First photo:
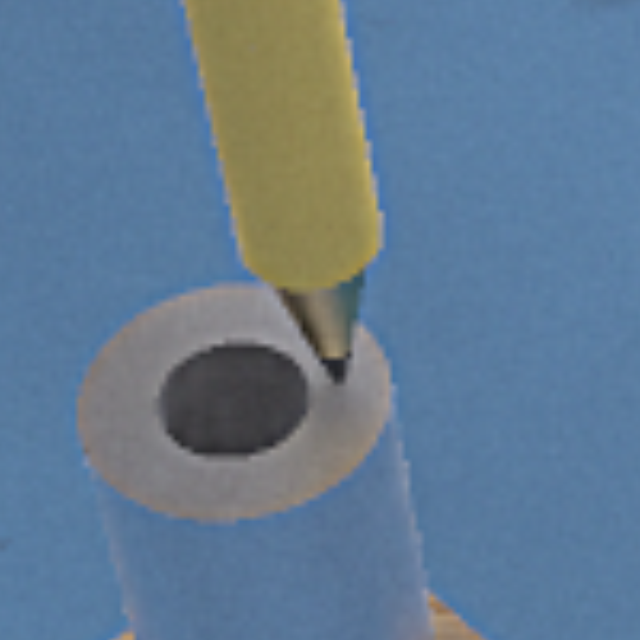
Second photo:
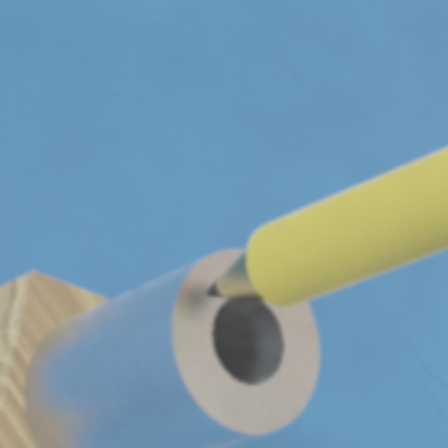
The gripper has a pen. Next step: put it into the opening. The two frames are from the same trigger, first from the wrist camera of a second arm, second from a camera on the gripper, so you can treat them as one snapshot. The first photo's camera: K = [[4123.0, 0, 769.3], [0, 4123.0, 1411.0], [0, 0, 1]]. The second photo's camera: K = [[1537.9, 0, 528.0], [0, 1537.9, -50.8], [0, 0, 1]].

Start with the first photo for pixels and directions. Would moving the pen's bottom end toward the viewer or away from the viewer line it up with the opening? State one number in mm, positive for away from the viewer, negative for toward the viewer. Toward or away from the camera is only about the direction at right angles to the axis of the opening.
-0.1

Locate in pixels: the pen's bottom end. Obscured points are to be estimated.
(339, 378)

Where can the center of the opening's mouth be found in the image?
(233, 400)

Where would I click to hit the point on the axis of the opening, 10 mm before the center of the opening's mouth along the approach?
(211, 301)

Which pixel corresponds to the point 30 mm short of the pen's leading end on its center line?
(273, 55)

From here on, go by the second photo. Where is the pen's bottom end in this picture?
(210, 292)

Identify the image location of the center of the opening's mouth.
(248, 339)

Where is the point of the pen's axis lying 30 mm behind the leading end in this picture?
(372, 228)

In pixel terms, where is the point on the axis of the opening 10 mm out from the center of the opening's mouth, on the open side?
(300, 318)

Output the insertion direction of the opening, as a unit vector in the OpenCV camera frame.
[-0.73, 0.39, 0.56]

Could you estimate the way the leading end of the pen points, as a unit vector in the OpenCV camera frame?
[-0.73, 0.37, 0.57]

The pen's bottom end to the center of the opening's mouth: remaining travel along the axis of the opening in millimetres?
0.2 mm

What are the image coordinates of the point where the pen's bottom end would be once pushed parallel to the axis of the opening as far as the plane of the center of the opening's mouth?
(209, 293)

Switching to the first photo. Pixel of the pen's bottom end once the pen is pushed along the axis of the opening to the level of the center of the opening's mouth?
(339, 379)

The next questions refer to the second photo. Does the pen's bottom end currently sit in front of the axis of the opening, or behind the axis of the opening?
In front

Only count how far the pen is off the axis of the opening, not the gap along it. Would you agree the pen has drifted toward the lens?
Yes
